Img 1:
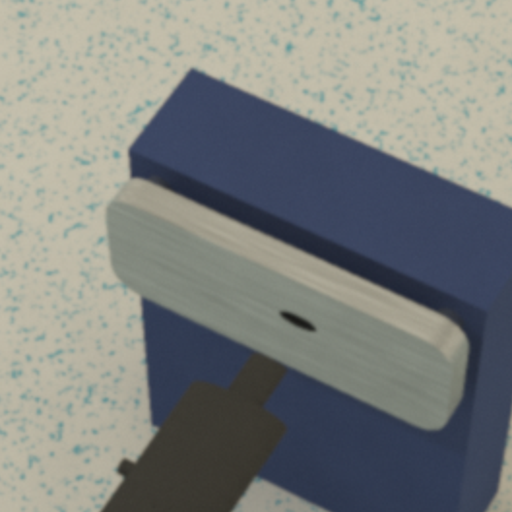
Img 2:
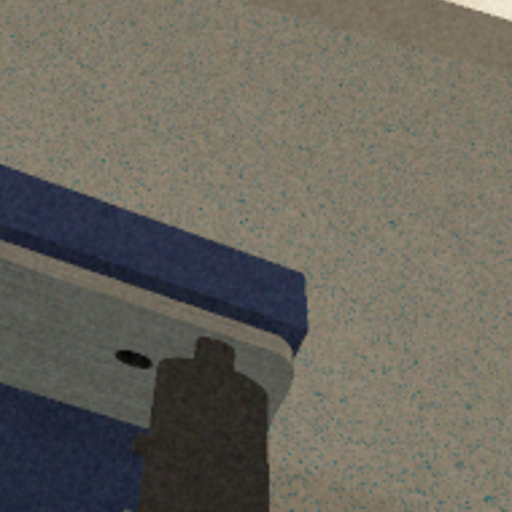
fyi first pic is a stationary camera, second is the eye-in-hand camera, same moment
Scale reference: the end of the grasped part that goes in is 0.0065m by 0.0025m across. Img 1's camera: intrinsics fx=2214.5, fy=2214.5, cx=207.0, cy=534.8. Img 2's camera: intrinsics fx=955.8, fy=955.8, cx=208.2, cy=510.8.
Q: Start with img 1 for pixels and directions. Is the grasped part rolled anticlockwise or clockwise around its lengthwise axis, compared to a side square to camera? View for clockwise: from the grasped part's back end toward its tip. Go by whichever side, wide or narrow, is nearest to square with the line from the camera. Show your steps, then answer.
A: Across its tip, its midline runs from [252, 353] to [287, 370]
Square to the camera, that would run from [253, 350] to [286, 373]
So it's rolled about 19° anticlockwise
Answer: anticlockwise
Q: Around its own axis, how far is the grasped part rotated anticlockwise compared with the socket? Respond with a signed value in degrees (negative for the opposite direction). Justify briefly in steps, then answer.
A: Across its tip, its midline runs from [252, 353] to [287, 370]
Matched to the socket, that would run from [252, 353] to [287, 370]
So it's rolled about 0°
Answer: 0
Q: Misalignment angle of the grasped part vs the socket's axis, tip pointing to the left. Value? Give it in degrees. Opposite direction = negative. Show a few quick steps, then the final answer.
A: Tip at [270, 361]
30 mm back along its center line: [172, 502]
If it were straight, that would be at [172, 502]
The difference has a component of 0.2 px to the right
At about 6.54 px/mm, that's 0.2 / 6.54 = 0.0 mm
Its back end leans asin(0.0 / 30) = 0° that way
Answer: 0
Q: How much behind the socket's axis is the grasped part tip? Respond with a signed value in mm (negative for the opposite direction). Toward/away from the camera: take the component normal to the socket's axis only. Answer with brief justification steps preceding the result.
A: Img 1: tip at [270, 361], socket at [297, 321]
Img 2: tip at [215, 345], socket at [134, 359]
Let g be the gap along the axis, d the offset away from img 1's camera, and s the offset to the right in img 1
s ≈ 0.1 mm
In img 1 it looks 7.7 mm out along the axis: 0.86 g + 0.51 d = 7.7
In img 2 it looks 12.0 mm across the axis (right is positive): -0.47 d + 0.88 s = 12.0
Solving: g = 24.0 mm, d = -25.3 mm
Answer: -25.3
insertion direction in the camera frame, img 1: [0.51, -0.75, 0.42]
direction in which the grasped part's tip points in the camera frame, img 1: [0.51, -0.75, 0.42]
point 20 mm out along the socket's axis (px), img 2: [123, 426]
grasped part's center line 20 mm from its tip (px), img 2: [210, 426]
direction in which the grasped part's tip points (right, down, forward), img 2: [0.04, -0.69, 0.72]
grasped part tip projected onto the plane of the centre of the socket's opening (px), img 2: [220, 267]
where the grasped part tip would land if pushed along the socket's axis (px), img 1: [343, 256]
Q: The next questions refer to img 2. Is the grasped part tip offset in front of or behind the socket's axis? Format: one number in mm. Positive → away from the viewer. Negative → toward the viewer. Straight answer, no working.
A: -21.4
